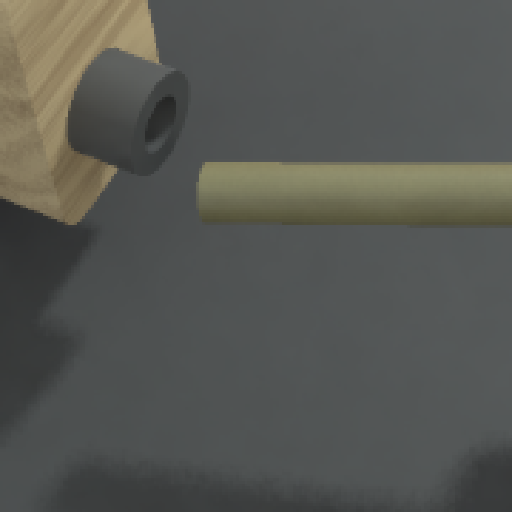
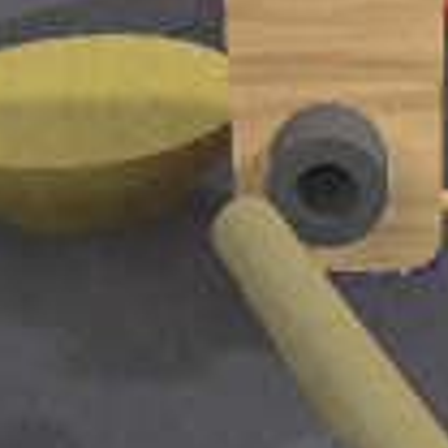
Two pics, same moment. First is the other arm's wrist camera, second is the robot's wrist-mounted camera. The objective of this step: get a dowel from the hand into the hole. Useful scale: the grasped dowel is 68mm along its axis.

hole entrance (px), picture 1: x=160, y=123
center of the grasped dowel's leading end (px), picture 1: x=205, y=192
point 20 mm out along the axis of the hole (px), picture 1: x=275, y=167
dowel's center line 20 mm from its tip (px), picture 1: x=339, y=193
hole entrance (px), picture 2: x=326, y=193
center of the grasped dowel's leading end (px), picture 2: x=246, y=229
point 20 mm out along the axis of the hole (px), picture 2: x=321, y=269
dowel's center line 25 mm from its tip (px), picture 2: x=303, y=314
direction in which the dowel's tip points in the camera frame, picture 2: [-0.33, -0.25, 0.91]
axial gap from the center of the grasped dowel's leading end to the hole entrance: 13.9 mm
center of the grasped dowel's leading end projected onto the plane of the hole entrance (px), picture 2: x=254, y=179
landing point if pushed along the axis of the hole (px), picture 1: x=125, y=161
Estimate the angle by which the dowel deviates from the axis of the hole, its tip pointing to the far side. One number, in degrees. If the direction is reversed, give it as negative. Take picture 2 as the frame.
8.1
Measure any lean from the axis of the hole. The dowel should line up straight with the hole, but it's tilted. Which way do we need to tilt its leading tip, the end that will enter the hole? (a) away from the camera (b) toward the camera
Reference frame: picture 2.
b
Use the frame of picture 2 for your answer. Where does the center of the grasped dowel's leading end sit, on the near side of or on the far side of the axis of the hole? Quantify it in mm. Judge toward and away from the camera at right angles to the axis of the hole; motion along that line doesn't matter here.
near side, 1.0 mm
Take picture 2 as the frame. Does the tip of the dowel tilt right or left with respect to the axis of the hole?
left
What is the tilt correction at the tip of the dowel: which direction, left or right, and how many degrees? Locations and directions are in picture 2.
Right, 18.6°
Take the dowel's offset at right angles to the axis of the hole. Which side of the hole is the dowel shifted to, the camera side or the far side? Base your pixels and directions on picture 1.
The camera side, 7.0 mm.
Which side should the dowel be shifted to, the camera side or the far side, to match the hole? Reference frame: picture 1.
The far side, 7.0 mm.
